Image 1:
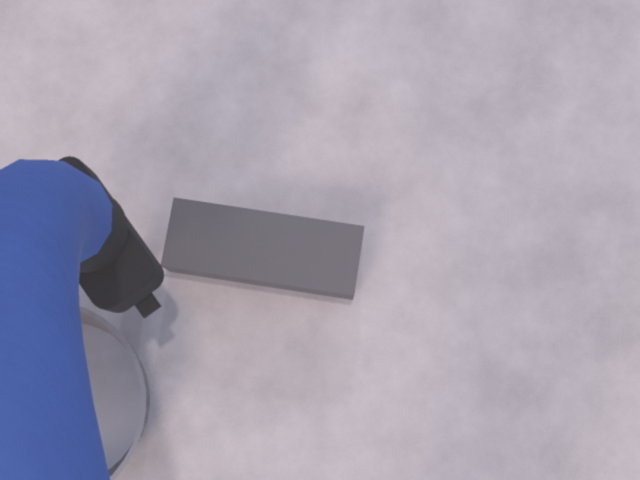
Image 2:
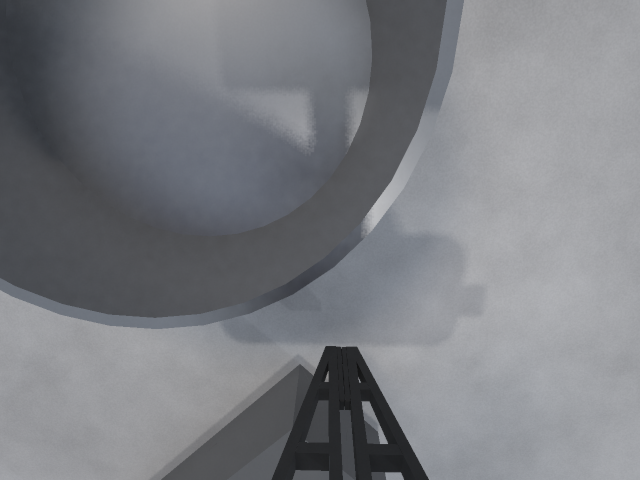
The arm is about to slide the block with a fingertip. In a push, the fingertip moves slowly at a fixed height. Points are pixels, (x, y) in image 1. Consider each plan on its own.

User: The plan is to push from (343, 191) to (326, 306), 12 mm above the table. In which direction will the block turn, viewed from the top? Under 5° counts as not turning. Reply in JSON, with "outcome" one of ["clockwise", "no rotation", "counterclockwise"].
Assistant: {"outcome": "clockwise"}

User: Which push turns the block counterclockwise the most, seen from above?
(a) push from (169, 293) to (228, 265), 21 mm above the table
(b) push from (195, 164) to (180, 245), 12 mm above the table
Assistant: (b)

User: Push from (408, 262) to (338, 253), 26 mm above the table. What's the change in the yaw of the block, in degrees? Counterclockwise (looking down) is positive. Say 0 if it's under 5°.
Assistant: 0

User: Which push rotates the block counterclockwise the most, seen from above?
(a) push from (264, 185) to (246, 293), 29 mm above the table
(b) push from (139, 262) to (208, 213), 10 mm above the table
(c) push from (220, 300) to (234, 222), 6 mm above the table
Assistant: (a)

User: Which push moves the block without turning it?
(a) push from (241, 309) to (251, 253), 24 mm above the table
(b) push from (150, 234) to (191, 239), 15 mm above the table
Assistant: (b)

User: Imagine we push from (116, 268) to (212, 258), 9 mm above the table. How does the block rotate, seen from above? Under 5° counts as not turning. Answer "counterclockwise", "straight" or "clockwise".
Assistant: straight
